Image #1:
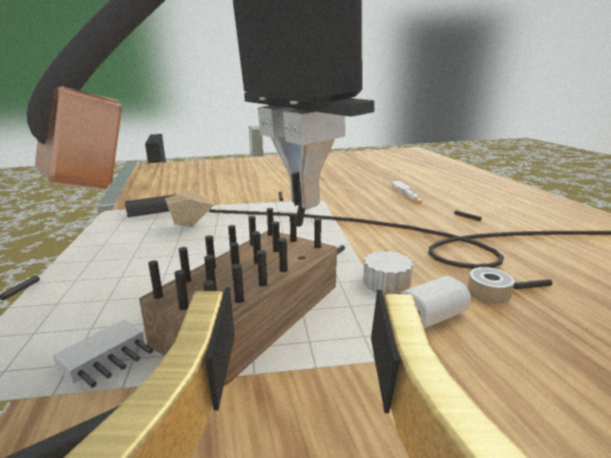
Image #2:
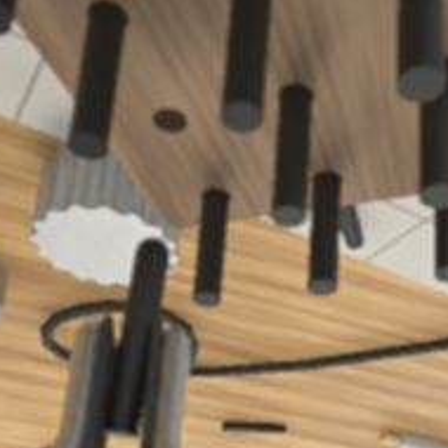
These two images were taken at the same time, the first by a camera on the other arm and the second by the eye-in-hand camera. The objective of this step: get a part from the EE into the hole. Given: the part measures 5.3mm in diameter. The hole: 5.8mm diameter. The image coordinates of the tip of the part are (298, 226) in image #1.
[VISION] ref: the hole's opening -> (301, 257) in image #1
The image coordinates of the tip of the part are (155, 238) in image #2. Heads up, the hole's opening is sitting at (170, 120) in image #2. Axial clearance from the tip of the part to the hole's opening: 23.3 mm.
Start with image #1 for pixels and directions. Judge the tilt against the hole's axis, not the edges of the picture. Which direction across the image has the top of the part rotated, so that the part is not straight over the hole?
Right

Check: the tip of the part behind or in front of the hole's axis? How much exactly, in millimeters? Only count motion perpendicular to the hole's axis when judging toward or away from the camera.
In front, 1.1 mm

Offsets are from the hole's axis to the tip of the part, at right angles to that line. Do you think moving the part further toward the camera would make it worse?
Yes

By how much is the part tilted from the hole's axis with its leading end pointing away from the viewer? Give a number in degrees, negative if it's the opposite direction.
-2

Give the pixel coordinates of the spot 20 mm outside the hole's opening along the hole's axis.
(301, 230)

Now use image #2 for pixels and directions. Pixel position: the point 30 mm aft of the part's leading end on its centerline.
(120, 434)

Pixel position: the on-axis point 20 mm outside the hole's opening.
(157, 227)

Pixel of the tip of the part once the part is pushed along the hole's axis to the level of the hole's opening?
(170, 111)

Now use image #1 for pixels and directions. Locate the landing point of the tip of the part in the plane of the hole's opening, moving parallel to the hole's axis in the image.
(298, 258)

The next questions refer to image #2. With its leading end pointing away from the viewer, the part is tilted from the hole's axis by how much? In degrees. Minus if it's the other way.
-10

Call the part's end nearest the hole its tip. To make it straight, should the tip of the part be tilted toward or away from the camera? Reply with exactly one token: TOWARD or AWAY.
AWAY
